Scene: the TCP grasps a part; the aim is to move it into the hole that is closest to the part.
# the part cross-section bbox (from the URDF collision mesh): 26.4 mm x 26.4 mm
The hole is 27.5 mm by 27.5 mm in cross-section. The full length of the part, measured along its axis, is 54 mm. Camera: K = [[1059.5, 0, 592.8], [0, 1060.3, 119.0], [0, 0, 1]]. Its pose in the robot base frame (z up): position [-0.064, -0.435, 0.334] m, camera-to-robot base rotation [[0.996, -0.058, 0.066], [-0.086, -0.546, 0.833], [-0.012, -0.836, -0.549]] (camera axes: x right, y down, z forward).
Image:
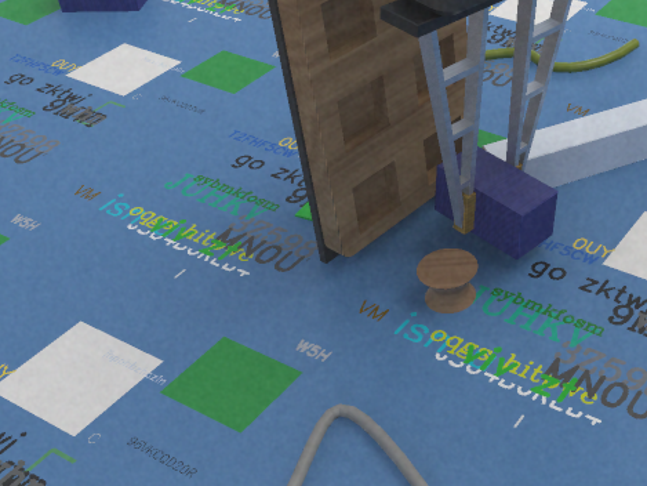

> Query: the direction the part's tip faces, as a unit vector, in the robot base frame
[-0.74, 0.67, 0.10]

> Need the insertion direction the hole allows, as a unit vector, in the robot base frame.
[-0.76, 0.65, 0.00]

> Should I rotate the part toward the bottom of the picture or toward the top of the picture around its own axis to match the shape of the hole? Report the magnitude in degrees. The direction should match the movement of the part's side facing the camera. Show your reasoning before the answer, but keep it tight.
Across its tip, its midline runs from (452, 196) to (455, 155)
Matched to the hole, that would run from (454, 195) to (453, 156)
So it's rolled about 5° toward the top of the picture
Answer: down, 5°

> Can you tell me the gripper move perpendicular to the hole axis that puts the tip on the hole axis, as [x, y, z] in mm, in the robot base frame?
[7.5, 8.7, 2.4]

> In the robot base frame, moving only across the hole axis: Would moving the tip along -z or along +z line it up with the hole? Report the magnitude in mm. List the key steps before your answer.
Move toward the bottom of the picture ≈ -9.9 mm, along [-0.46, -0.54, -0.70]
Move to the far side ≈ 6.4 mm, along [0.46, 0.53, -0.71]
z: -9.9 × -0.7 + 6.4 × -0.71 = 2.4 mm
Answer: +z, 2.4 mm

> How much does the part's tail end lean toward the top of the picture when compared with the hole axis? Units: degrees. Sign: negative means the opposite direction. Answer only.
-5

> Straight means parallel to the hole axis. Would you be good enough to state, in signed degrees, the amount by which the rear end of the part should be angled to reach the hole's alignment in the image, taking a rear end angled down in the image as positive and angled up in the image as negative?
-5°

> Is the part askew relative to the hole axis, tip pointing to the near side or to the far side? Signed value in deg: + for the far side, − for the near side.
-3

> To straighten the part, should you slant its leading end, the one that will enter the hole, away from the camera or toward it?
away

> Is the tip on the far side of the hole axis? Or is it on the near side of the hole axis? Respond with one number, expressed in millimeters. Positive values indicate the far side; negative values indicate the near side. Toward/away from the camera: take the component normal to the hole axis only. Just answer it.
-6.4

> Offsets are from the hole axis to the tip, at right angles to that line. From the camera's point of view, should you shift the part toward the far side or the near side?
The far side
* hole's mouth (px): (444, 150)
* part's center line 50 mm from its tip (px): (531, 222)
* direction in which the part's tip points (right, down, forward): [-0.79, -0.40, 0.46]
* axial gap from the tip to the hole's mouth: 16.1 mm
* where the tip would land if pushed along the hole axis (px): (429, 165)
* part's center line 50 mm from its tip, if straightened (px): (533, 212)
